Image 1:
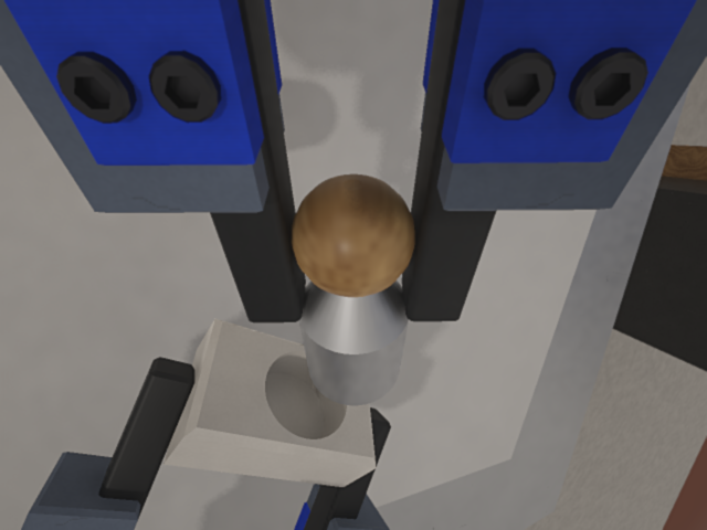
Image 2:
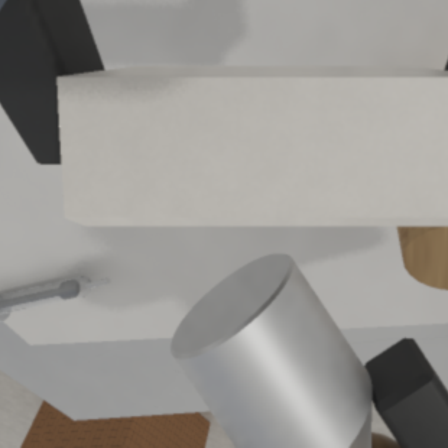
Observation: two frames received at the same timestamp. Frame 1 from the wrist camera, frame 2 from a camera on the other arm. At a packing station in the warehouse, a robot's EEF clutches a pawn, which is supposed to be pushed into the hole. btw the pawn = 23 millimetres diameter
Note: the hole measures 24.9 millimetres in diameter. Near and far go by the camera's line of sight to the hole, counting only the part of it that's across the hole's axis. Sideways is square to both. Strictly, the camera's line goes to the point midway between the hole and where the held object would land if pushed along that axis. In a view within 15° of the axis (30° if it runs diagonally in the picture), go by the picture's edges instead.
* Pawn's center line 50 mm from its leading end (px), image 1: (353, 195)
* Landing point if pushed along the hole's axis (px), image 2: (229, 190)
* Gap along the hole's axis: 17.6 mm
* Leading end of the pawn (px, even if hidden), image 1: (354, 361)
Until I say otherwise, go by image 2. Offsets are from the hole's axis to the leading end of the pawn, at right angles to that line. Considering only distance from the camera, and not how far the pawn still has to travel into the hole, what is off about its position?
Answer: It is too far from the camera
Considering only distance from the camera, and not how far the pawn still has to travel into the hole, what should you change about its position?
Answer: Move it closer to the camera
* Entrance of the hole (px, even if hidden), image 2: (253, 191)
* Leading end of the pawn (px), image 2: (231, 298)
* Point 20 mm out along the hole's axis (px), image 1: (346, 355)
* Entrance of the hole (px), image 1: (308, 391)
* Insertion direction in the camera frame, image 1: [-0.54, 0.64, 0.55]
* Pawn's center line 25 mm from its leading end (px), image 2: (316, 425)
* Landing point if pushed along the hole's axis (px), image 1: (319, 392)
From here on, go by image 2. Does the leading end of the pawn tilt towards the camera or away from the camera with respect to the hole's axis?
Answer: Away
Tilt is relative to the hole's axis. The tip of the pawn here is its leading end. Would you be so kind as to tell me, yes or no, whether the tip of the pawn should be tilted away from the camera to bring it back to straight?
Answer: No
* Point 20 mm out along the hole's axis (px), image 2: (254, 314)
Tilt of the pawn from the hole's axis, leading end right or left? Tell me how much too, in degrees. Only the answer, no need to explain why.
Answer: Left, 32.8°
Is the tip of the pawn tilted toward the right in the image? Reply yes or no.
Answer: no
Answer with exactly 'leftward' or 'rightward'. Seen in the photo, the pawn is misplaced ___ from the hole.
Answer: leftward
